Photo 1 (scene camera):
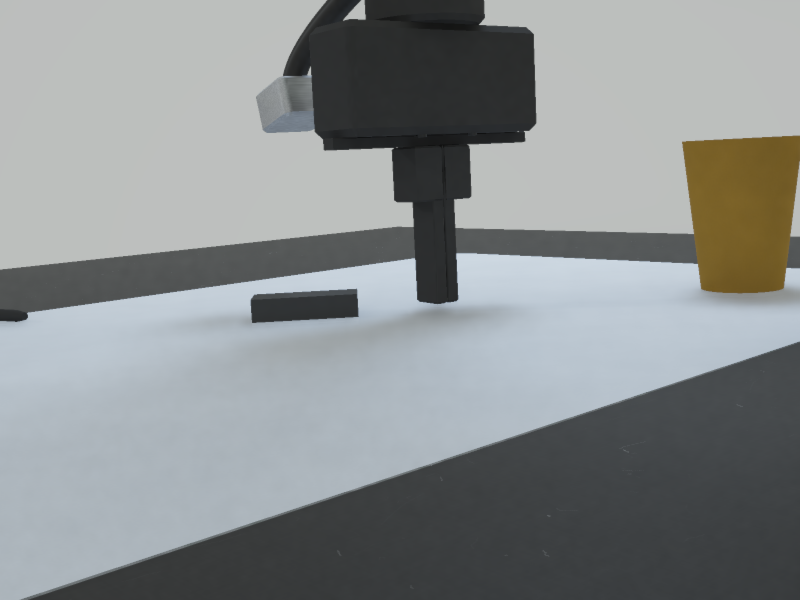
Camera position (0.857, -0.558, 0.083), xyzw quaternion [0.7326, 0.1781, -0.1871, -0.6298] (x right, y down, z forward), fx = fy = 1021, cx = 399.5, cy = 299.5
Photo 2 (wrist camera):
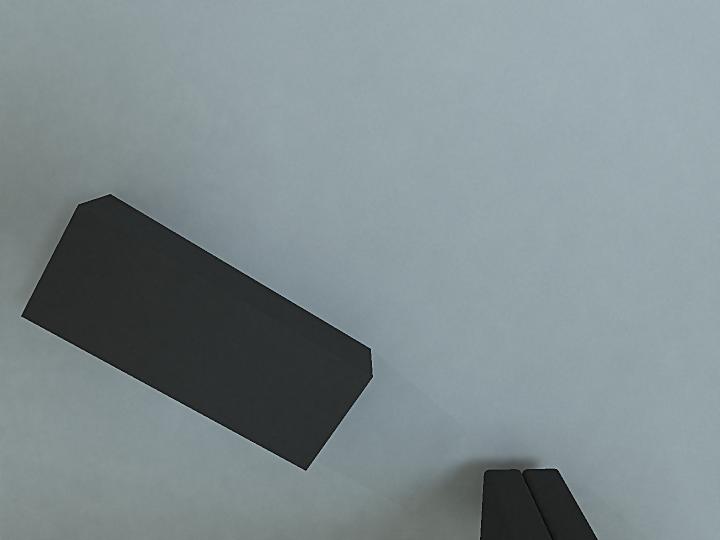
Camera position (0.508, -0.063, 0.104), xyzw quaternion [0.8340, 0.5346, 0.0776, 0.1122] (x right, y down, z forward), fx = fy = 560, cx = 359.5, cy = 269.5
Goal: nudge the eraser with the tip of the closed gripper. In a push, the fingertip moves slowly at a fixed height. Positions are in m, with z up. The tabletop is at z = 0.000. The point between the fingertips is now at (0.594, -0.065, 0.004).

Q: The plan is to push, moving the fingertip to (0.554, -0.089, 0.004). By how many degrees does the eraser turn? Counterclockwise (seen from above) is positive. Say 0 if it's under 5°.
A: 0
